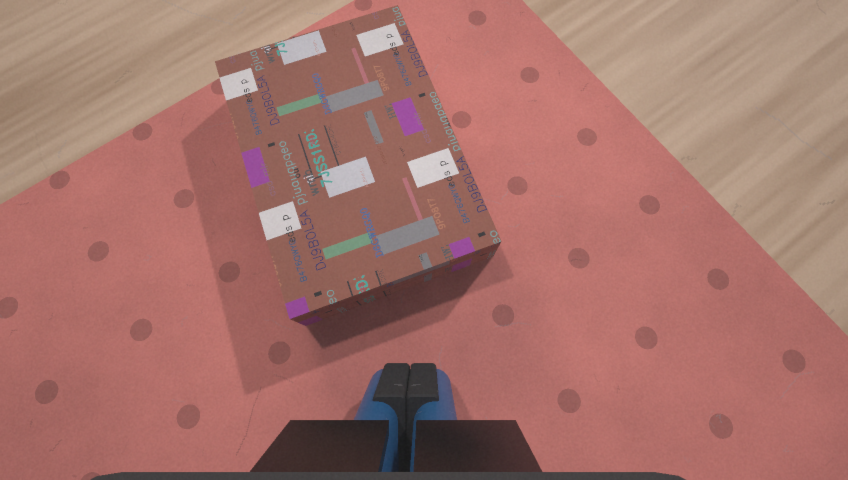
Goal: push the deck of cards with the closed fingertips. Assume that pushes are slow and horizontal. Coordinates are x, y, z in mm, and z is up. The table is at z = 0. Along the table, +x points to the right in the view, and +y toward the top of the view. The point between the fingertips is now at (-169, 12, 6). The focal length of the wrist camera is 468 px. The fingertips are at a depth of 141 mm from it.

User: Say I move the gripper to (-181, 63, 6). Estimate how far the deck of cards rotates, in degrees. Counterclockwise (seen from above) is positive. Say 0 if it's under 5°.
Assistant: 0
